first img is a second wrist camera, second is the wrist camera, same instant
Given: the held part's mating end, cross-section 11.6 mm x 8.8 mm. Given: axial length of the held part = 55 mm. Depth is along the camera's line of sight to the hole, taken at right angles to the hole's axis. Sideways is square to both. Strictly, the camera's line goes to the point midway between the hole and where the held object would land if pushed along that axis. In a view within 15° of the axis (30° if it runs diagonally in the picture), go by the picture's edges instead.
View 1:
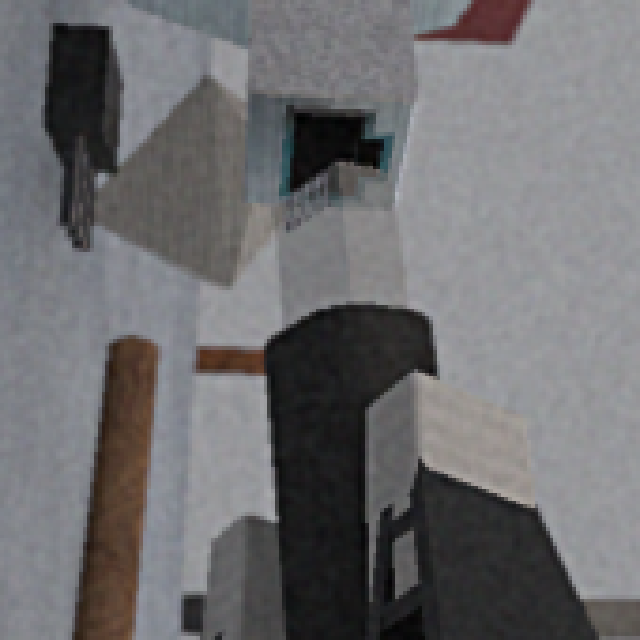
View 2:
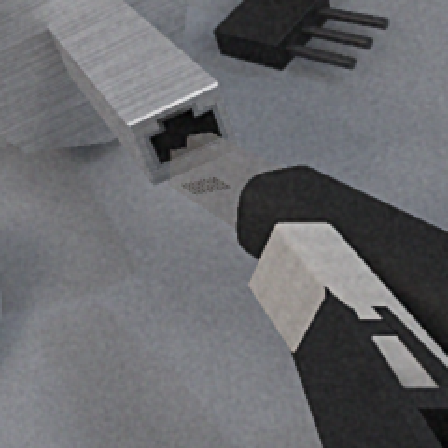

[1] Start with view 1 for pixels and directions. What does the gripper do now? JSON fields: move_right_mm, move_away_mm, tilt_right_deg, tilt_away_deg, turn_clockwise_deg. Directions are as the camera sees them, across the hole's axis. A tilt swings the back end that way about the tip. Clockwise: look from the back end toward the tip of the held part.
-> {"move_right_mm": -0.5, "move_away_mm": 1.8, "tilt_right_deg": -5, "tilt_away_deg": -16, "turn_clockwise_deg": -29}
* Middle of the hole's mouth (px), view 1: [326, 155]
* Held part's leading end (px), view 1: [330, 188]
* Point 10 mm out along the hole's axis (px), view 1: [327, 229]
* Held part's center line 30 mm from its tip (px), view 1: [362, 486]
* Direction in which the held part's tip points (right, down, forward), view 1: [-0.11, -0.92, 0.38]
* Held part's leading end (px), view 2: [196, 162]
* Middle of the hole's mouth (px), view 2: [185, 137]
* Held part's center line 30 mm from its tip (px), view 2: [383, 268]
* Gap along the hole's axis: 6.2 mm
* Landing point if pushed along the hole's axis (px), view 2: [176, 140]
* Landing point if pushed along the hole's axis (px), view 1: [330, 143]
